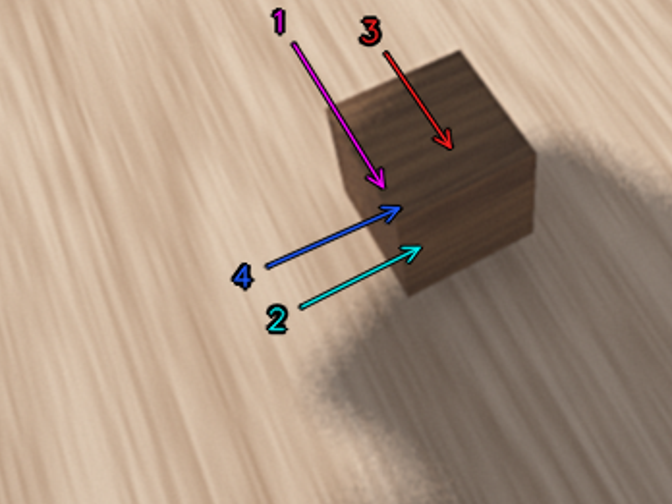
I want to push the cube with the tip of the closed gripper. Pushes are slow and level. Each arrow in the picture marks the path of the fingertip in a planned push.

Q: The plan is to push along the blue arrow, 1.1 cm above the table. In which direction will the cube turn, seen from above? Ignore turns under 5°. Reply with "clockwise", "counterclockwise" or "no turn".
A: no turn
